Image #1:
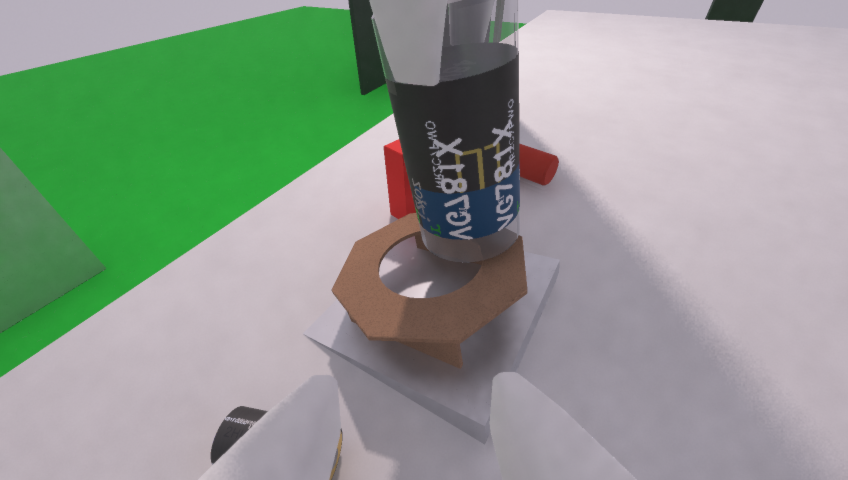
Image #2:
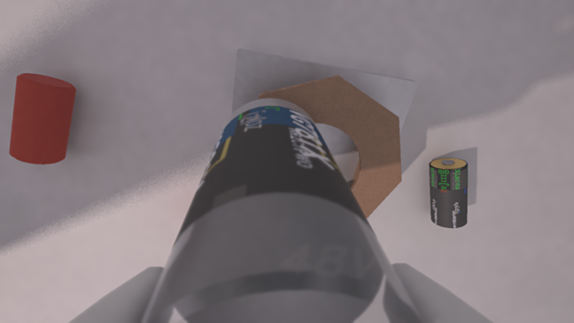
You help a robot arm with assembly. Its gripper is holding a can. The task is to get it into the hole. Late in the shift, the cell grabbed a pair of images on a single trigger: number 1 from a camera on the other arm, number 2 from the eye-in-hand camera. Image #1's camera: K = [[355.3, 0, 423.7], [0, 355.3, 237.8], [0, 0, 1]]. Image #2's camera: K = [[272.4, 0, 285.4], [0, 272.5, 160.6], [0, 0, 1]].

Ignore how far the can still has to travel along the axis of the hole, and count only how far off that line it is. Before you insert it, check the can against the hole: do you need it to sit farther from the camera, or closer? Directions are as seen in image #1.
Closer

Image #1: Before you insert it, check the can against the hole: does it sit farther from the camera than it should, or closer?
Farther

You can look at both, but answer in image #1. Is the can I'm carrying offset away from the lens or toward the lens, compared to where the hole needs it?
It's offset away from the lens.

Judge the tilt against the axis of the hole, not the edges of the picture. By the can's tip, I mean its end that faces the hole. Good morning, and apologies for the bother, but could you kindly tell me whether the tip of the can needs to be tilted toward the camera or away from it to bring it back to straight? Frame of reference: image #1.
Toward

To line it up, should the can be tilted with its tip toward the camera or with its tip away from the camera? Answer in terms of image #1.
Tilt it 2° with its tip toward the camera.

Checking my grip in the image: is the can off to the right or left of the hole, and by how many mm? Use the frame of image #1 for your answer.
Right, 27.4 mm

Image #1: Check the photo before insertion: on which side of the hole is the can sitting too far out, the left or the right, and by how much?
The right, 27.4 mm
